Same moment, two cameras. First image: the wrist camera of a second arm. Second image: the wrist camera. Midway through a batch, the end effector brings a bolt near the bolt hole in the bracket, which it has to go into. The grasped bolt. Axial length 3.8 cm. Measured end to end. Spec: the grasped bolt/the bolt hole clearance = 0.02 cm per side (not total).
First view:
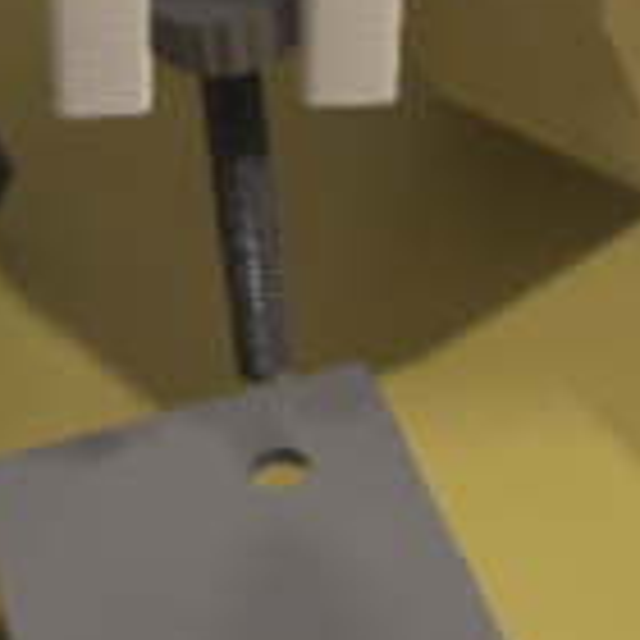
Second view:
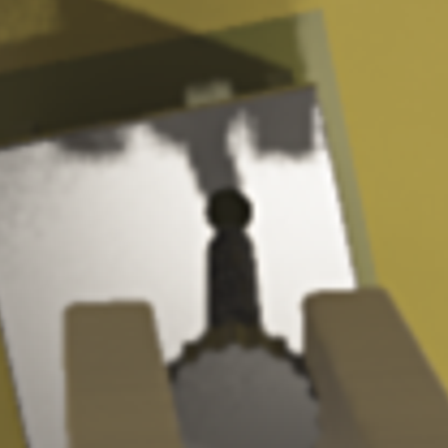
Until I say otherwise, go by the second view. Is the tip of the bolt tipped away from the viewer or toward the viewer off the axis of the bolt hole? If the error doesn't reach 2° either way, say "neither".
neither
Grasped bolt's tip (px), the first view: (265, 367)
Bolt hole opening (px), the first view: (277, 467)
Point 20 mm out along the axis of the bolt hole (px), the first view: (255, 285)
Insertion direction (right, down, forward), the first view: [0.05, 0.81, 0.58]
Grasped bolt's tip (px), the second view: (230, 249)
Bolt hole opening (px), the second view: (229, 212)
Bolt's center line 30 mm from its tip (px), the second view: (237, 379)
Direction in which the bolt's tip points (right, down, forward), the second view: [0.04, -0.09, 0.99]
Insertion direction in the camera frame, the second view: [0.04, -0.09, 0.99]
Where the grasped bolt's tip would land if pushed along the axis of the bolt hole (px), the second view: (228, 212)
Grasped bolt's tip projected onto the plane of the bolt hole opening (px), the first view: (277, 467)
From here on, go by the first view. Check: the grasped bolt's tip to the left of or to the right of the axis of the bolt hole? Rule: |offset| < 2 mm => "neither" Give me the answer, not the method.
neither
